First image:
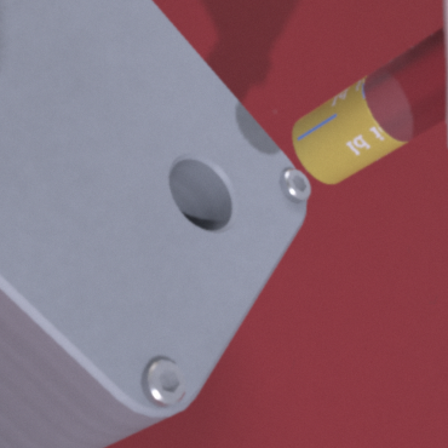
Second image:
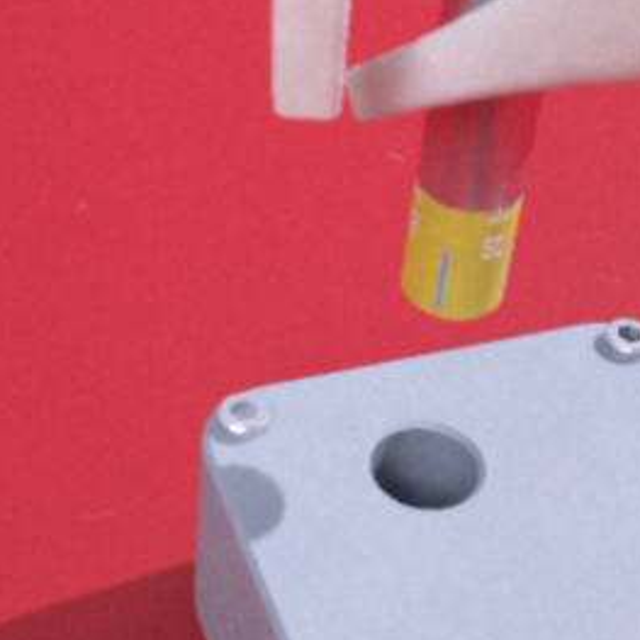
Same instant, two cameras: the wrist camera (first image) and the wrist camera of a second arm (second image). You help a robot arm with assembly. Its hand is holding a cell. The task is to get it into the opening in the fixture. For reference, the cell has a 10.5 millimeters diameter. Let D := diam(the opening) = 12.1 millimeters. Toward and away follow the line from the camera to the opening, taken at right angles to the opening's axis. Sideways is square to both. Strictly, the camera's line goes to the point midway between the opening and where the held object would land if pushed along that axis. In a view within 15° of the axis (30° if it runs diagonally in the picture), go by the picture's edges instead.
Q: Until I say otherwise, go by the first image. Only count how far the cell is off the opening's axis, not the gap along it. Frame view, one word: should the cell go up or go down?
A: up
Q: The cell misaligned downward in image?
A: Yes
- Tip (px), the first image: (317,152)
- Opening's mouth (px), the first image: (204,192)
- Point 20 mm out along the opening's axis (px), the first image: (294,135)
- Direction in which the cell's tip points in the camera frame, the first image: [-0.77, 0.41, 0.49]
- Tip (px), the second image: (451,288)
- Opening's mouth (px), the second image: (424,463)
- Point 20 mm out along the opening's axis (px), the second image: (448,328)
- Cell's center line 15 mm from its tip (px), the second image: (471,171)
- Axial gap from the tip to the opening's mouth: 22.2 mm
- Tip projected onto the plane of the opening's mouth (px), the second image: (425,438)
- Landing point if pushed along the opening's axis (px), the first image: (215,214)
